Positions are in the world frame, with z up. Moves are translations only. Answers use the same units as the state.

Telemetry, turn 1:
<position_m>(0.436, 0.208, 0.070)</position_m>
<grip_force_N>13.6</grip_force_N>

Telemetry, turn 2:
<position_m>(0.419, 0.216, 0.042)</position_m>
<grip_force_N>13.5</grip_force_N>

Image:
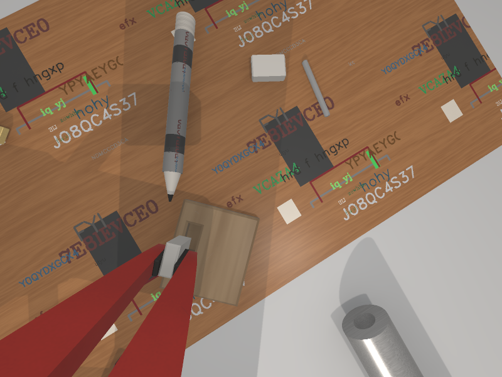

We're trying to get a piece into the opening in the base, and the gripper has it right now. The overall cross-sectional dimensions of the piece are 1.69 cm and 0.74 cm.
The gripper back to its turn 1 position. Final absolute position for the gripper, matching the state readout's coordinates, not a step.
(0.436, 0.208, 0.070)

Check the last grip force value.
13.5 N
